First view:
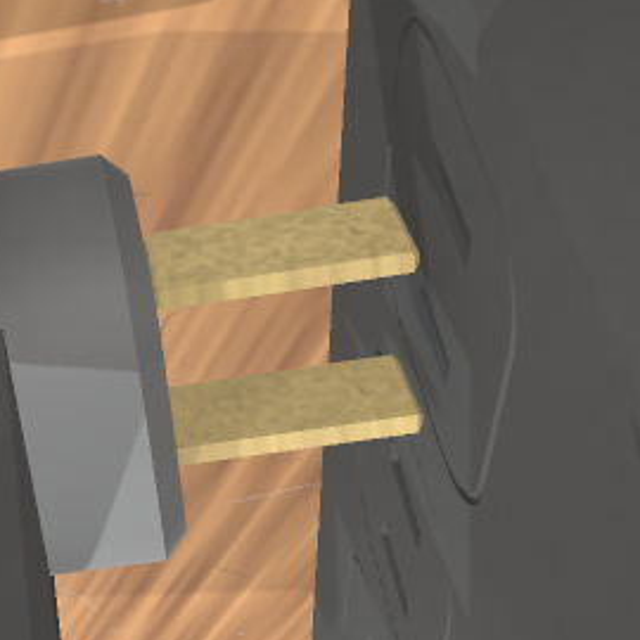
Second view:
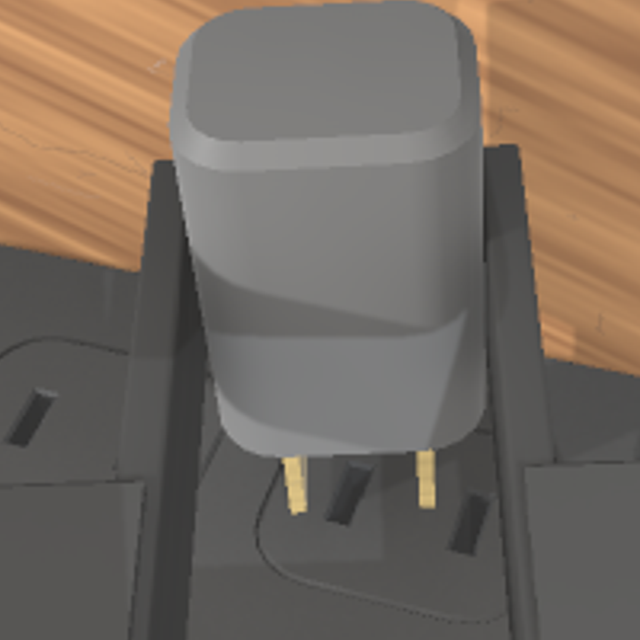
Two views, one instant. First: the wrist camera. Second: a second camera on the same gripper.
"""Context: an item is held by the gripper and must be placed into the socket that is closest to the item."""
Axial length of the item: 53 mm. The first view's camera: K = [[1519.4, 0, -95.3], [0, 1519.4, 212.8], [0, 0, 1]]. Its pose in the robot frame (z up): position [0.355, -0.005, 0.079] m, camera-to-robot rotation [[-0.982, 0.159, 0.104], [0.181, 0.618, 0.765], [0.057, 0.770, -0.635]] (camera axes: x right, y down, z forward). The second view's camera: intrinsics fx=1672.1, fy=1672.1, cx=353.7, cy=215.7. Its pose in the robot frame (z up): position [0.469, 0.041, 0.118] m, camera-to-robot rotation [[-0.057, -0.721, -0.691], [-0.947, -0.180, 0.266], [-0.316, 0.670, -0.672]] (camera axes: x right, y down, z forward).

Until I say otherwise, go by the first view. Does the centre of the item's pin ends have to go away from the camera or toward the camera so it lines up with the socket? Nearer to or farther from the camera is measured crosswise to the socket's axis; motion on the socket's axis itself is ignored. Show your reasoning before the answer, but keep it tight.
The first view: tip at (408, 314), socket at (439, 267)
The second view: tip at (363, 486), socket at (409, 506)
Let g be the gap along the axis, d the offset away from the first view's camera, and s the offset downward in the first view
s ≈ 2.6 mm
In the first view it looks 2.3 mm out along the axis: 0.98 g + 0.22 d = 2.3
In the second view it looks -4.5 mm across the axis (right is positive): -0.59 d - 0.8 s = -4.5
Solving: g = 1.4 mm, d = 4.1 mm
Answer: Toward
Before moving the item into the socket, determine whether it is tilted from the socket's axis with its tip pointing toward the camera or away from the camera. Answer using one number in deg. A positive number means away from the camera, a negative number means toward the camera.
0
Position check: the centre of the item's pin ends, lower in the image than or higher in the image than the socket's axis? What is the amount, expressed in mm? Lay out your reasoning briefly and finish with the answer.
Tip at (408, 314), socket at (439, 267)
Gap along the axis ≈ 1.5 mm
Pushed straight in, it lands at (432, 311)
Its miss has a component of 42.5 px down in the image
Scale that way ≈ 16.14 px/mm
Offset = 42.5 / 16.14 = 2.6 mm
Answer: Lower, 2.6 mm
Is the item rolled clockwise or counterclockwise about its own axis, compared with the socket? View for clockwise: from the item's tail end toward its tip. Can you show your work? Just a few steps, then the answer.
Across its tip, its midline runs from (406, 222) to (411, 400)
Matched to the socket, that would run from (416, 248) to (401, 374)
So it's rolled about 19° counterclockwise
Answer: Counterclockwise
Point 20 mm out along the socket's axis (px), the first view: (113, 316)
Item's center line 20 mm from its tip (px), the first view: (96, 361)
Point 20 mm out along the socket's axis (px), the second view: (402, 375)
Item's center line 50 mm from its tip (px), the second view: (326, 98)
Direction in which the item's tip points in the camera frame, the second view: [0.06, 0.73, 0.69]
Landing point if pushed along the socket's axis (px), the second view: (363, 495)
